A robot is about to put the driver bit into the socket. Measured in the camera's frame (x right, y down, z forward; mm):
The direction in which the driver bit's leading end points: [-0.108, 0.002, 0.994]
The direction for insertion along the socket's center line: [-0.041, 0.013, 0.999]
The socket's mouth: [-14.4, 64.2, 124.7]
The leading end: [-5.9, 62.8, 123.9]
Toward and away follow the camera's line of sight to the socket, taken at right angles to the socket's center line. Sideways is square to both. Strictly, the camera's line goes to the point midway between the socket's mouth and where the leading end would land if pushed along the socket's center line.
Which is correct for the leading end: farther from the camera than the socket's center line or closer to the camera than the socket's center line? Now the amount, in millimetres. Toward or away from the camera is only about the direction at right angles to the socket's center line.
2 mm closer
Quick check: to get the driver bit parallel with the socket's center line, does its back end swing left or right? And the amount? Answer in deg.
4 degrees left
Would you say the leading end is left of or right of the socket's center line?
Right
